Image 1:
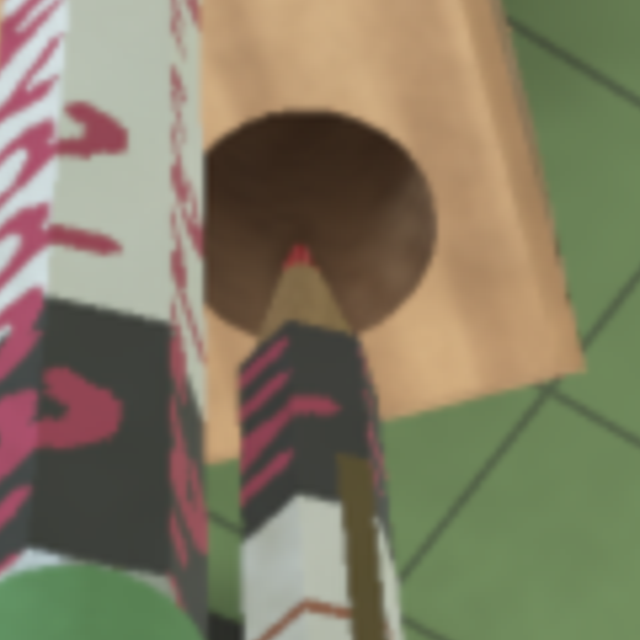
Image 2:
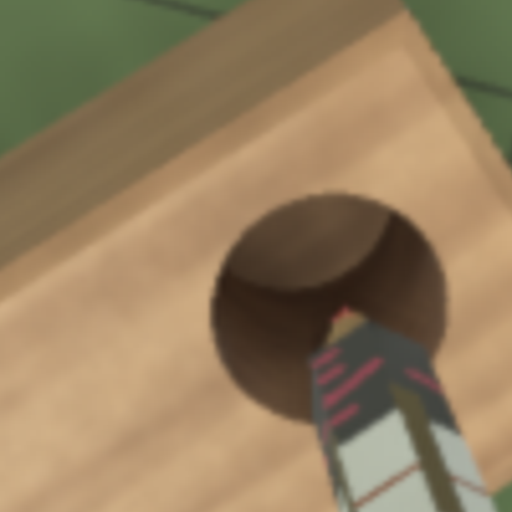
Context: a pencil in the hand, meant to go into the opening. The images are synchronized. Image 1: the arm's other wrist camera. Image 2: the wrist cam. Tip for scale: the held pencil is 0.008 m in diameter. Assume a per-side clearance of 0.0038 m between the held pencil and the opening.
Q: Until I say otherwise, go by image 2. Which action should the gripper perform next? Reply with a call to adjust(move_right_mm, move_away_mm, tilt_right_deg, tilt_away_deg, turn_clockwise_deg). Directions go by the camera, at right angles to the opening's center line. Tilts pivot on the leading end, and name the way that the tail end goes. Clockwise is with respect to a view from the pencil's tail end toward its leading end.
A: adjust(-0.8, -0.4, 0, 0, 0)
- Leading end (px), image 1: [299, 251]
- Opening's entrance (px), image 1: [305, 229]
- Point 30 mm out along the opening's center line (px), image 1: [324, 490]
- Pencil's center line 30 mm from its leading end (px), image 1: [316, 518]
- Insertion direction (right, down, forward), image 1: [-0.07, -0.51, 0.86]
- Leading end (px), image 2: [345, 316]
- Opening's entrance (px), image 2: [330, 309]
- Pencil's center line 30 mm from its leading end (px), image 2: [394, 455]
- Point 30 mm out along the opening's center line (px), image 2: [375, 447]
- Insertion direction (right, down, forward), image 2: [-0.22, -0.11, 0.97]
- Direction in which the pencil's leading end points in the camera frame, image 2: [-0.22, -0.11, 0.97]
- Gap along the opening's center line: 1.3 mm
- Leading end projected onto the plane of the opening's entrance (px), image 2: [343, 311]
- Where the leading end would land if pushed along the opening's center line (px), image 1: [298, 241]

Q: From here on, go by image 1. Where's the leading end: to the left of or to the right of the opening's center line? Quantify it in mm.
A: Left, 0.4 mm

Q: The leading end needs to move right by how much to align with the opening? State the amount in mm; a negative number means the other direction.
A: 0.4
